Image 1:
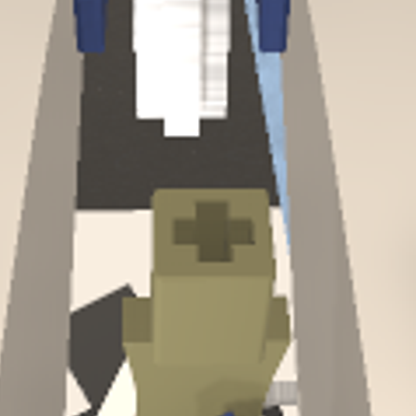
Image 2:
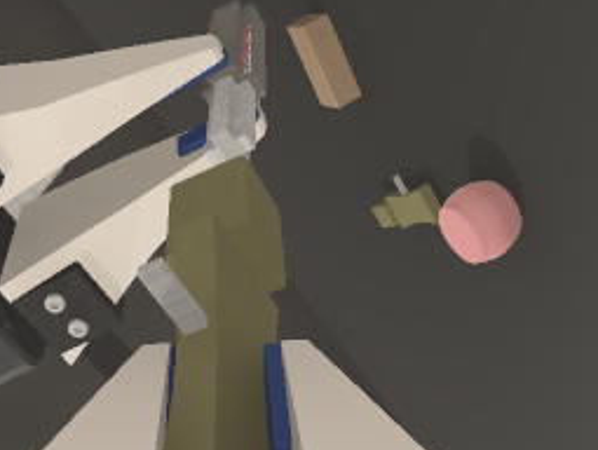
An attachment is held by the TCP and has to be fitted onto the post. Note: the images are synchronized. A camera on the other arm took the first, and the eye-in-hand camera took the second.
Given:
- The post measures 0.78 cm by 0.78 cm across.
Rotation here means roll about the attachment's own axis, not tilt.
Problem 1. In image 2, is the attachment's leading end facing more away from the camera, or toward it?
away
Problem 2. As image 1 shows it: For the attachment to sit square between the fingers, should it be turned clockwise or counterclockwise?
counterclockwise
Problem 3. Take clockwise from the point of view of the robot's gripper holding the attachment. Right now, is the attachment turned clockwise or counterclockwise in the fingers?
counterclockwise
